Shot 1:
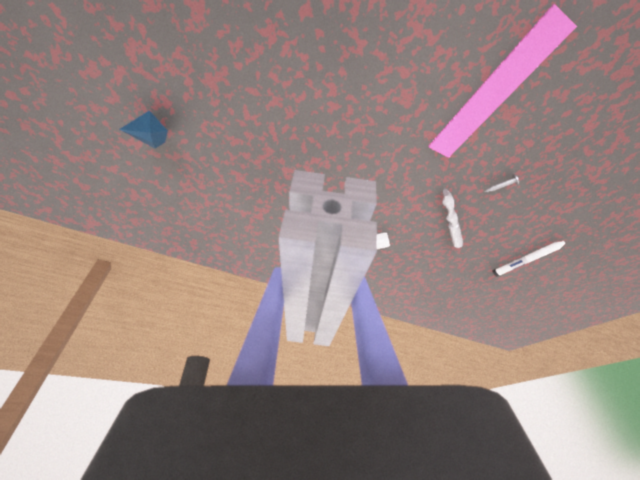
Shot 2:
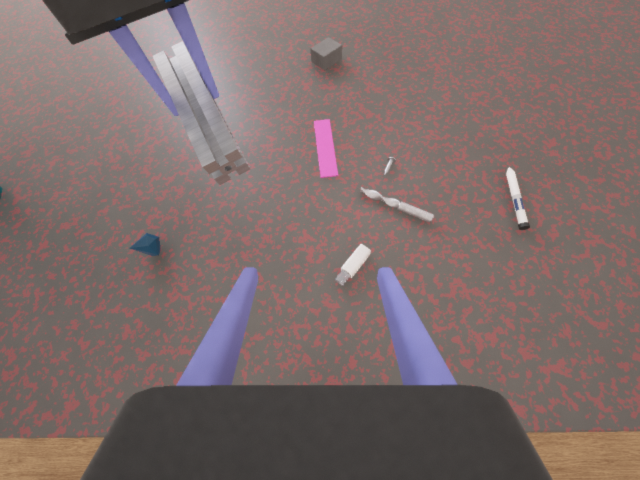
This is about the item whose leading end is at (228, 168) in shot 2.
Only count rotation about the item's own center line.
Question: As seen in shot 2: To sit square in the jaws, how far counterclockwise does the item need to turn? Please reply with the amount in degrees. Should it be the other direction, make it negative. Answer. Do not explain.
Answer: -6

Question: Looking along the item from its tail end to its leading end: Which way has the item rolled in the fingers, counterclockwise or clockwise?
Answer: Clockwise

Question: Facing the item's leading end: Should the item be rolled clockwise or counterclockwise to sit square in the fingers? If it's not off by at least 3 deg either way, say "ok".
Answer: Clockwise
